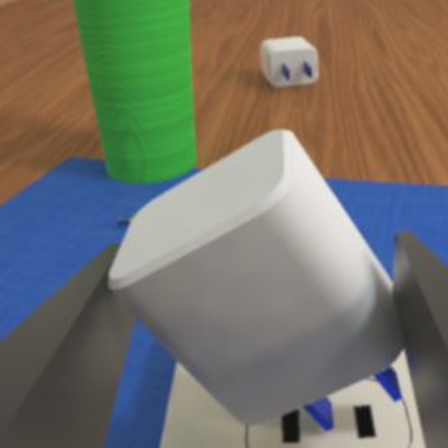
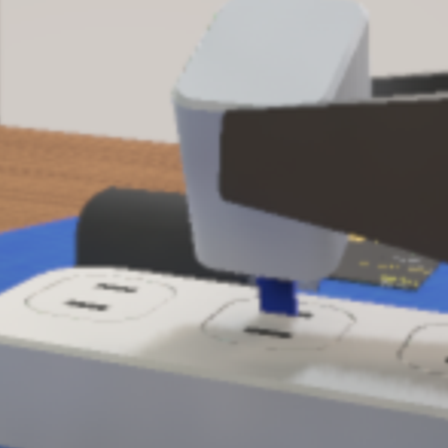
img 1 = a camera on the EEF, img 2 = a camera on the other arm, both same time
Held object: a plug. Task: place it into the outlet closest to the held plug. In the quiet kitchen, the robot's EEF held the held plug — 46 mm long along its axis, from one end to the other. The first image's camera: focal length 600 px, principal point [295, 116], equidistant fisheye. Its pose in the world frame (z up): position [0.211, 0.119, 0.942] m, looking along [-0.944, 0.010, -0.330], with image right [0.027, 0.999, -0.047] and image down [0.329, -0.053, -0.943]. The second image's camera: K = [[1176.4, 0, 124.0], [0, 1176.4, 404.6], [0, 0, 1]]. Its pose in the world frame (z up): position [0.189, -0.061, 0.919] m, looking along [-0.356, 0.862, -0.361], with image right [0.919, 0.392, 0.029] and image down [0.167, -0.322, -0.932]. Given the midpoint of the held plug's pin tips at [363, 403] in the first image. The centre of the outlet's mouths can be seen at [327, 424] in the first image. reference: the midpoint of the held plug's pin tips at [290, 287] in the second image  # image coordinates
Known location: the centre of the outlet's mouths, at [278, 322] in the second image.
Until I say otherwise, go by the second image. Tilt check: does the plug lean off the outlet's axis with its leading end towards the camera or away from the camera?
away
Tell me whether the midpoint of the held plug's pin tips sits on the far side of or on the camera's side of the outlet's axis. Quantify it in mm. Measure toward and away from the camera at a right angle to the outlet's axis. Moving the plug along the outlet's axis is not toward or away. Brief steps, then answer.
The second image: leading end at [290, 287], outlet at [278, 322]
The first image: leading end at [363, 403], outlet at [327, 424]
Let g be the gap along the axis, d the offset away from the second image's camera, and s the offset to the right in the second image
s ≈ 1.4 mm
In the second image it looks 6.0 mm out along the axis: 0.96 g + 0.29 d = 6.0
In the first image it looks 6.0 mm across the axis (right is positive): 0.95 d + 0.3 s = 6.0
Solving: g = 4.5 mm, d = 5.9 mm
Final answer: far side, 5.9 mm
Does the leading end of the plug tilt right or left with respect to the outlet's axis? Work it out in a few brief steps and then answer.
Leading end at [290, 287]
30 mm back along its center line: [278, 142]
If it were straight, that would be at [305, 106]
The difference has a component of 23.0 px left
At about 6.47 px/mm, that's 23.0 / 6.47 = 3.6 mm
Its tail end leans asin(3.6 / 30) = 7° that way, so its leading end points right
Final answer: right
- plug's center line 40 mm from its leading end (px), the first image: [224, 235]
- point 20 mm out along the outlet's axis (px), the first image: [325, 339]
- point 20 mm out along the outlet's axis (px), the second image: [288, 203]
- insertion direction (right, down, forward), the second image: [-0.03, 0.93, 0.36]
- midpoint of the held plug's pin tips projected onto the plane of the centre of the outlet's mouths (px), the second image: [288, 313]
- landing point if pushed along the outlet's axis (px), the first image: [362, 420]
